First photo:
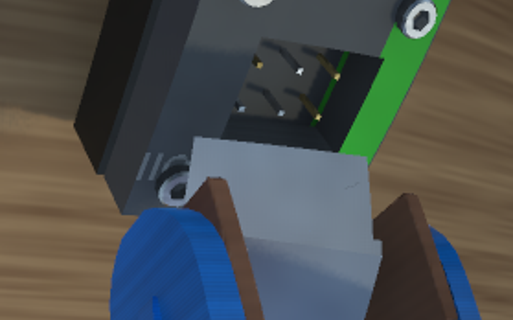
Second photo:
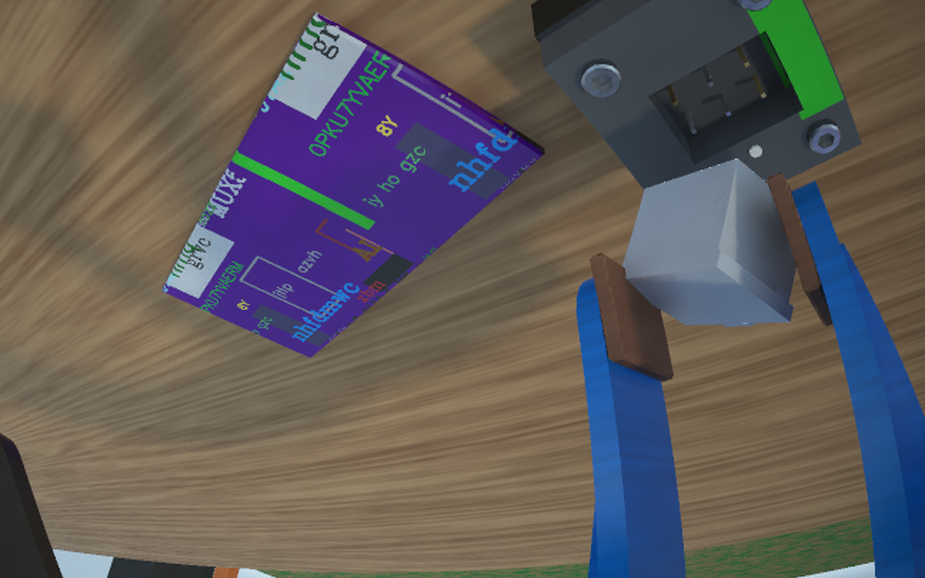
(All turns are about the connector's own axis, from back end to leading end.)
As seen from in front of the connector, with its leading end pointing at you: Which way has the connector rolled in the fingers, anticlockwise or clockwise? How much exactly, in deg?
clockwise, 22°
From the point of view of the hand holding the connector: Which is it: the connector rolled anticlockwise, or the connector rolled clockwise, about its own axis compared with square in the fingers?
anticlockwise
